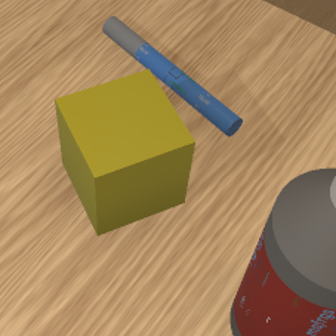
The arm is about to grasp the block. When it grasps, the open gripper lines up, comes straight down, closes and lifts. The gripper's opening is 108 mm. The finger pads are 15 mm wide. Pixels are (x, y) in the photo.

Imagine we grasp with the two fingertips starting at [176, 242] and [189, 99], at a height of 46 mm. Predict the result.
It slips out as the fingers close.
